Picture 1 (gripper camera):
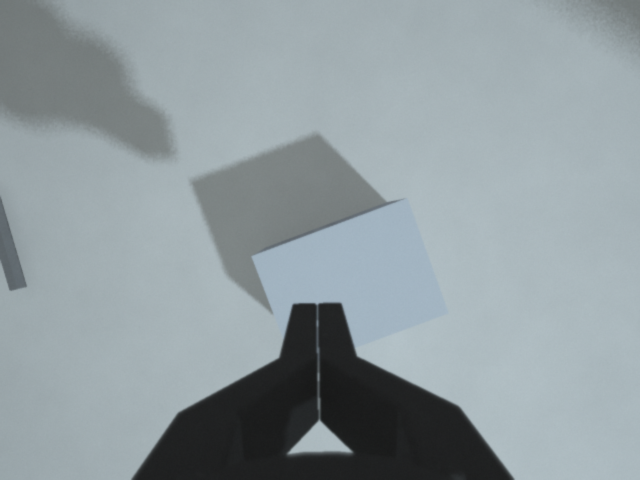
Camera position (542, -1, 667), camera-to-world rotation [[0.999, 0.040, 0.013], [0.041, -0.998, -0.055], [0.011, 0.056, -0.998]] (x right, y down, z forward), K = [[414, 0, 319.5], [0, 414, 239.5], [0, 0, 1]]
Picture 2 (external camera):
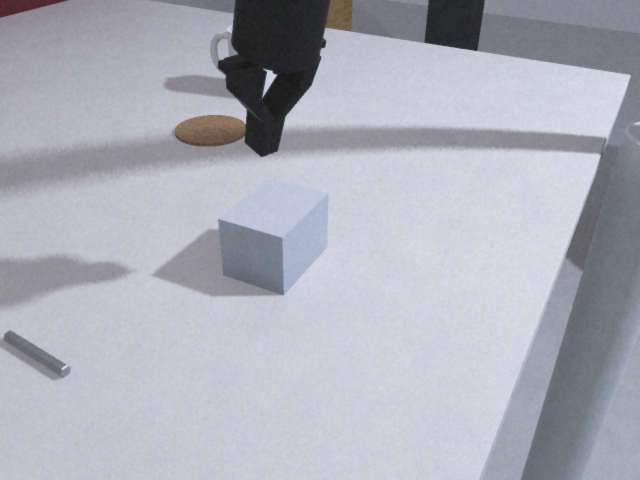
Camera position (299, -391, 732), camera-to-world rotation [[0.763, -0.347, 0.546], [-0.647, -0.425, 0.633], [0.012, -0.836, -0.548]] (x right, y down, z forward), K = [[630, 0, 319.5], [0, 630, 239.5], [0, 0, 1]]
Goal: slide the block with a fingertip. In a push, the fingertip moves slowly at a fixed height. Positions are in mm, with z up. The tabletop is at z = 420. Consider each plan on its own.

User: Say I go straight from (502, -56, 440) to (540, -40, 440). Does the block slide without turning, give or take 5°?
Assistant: Yes

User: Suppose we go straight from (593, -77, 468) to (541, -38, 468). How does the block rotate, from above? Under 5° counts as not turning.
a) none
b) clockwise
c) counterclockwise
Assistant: b

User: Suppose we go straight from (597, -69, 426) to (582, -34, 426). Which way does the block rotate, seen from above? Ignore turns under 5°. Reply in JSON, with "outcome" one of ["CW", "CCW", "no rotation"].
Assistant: {"outcome": "CCW"}

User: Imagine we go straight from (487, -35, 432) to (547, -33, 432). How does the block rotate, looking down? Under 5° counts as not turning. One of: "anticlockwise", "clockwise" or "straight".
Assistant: straight
